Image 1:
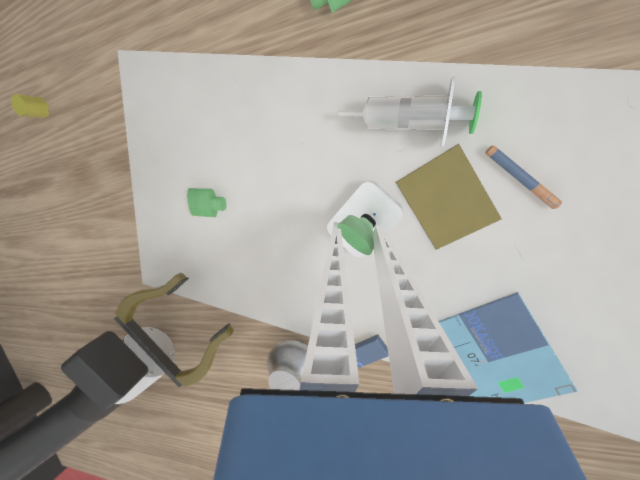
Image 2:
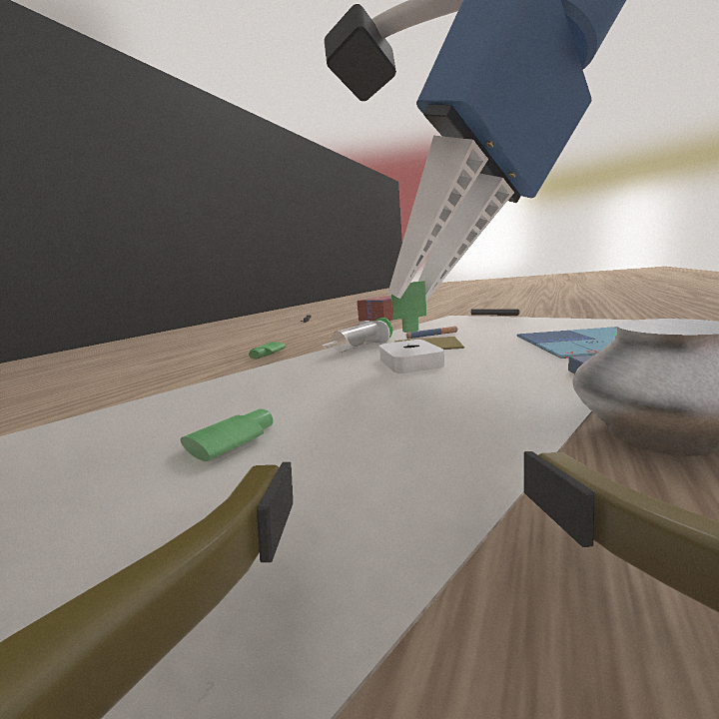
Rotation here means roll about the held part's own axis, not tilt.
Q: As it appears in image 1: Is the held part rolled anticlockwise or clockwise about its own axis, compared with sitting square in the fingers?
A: Clockwise

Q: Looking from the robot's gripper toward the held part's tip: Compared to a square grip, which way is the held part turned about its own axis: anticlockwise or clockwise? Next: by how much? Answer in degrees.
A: 34° clockwise
